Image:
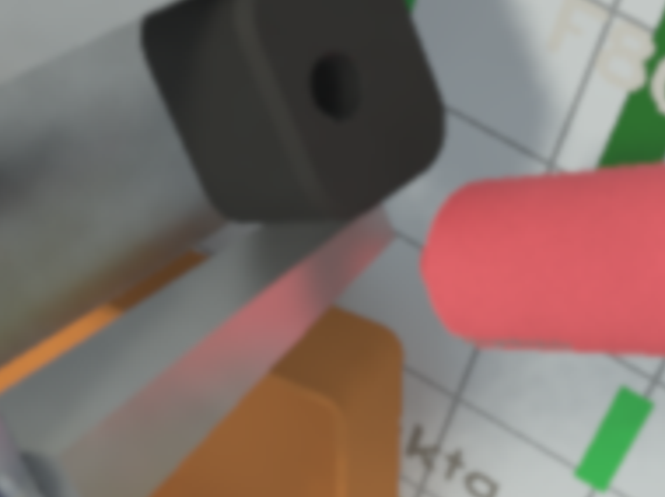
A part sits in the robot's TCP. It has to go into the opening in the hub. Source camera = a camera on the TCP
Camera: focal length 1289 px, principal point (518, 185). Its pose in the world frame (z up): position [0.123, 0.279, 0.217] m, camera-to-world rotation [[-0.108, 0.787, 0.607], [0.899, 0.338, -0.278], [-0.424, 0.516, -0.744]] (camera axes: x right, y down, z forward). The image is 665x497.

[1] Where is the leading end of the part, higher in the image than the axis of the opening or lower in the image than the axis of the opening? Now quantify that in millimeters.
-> Lower, 22.6 mm

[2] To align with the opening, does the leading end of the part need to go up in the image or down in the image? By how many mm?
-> Up, 22.6 mm

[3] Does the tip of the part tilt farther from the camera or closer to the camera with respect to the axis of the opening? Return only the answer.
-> Farther

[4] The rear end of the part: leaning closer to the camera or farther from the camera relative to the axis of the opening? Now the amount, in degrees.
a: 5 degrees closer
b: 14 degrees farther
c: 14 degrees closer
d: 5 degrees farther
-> a

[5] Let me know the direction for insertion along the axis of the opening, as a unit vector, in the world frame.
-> [0.52, -0.84, -0.15]

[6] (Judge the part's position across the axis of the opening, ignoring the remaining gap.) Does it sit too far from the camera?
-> Yes.

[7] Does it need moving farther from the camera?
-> No.

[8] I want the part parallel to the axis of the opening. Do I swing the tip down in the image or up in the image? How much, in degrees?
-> Up, 1 degree

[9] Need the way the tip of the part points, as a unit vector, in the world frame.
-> [0.56, -0.80, -0.21]

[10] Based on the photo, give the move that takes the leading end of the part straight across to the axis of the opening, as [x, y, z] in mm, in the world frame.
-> [-22.7, -14.4, 2.1]

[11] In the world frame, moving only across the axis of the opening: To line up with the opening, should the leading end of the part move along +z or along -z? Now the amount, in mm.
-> +z, 2.1 mm

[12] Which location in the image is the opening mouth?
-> (337, 86)

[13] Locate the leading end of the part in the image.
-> (442, 264)

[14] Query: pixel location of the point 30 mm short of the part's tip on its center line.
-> (621, 260)

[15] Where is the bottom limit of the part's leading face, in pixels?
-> (445, 295)

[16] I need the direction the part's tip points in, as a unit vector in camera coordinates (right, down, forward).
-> [-0.69, 0.06, 0.72]

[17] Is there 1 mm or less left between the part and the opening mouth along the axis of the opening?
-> Yes

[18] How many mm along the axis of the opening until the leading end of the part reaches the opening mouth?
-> 0.4 mm

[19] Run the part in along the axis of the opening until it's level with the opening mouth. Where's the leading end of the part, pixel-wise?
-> (440, 264)

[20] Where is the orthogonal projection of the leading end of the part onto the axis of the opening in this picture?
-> (340, 86)
